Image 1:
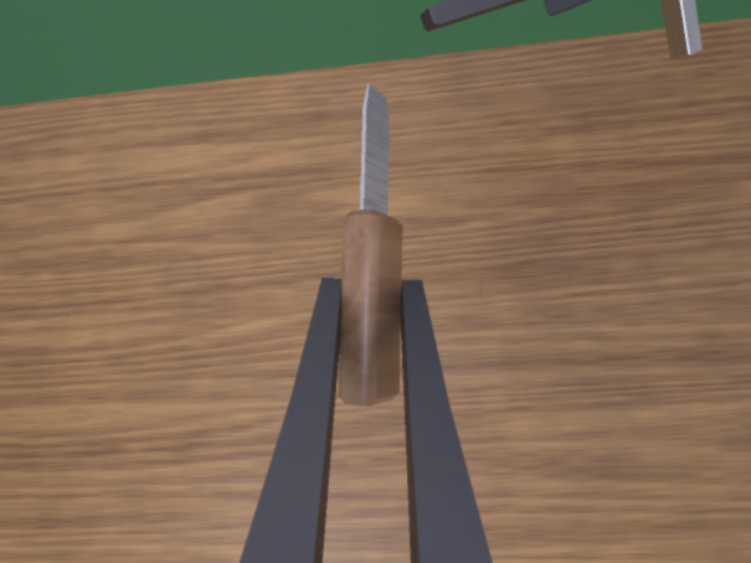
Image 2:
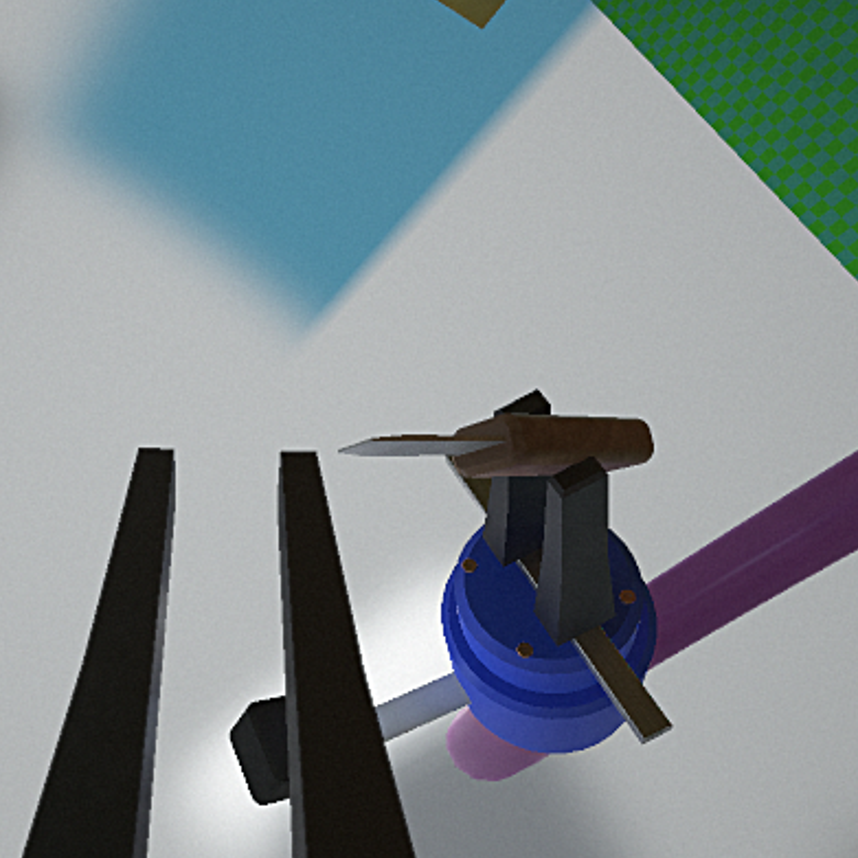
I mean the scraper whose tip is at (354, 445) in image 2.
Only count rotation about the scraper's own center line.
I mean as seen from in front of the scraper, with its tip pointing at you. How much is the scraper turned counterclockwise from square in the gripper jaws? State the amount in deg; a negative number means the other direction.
-30
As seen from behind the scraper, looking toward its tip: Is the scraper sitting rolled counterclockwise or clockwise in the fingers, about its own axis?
Counterclockwise
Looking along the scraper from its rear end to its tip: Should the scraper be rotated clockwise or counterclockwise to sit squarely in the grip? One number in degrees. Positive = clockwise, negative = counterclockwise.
30
